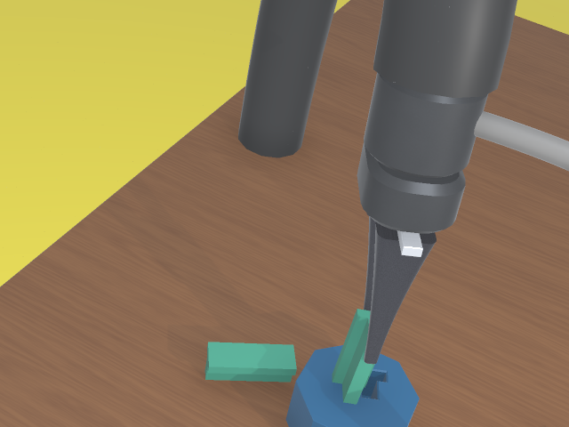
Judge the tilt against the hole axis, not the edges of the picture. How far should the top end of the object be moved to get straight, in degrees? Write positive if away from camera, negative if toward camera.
-4°
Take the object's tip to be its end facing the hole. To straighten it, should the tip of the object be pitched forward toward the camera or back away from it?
The tip should be pitched back away from the camera.
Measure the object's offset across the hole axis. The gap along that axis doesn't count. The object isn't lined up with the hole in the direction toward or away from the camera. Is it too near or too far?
Too near
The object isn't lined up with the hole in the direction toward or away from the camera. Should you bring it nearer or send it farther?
Farther
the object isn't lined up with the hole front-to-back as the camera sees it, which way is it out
forward, toward the camera
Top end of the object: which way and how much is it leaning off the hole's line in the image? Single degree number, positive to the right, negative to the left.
3°
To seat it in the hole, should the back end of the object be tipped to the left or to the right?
left
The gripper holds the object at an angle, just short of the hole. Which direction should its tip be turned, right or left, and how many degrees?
Right, 3 degrees
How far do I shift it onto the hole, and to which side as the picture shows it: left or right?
12 mm to the right
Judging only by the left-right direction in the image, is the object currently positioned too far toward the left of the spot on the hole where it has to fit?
Yes
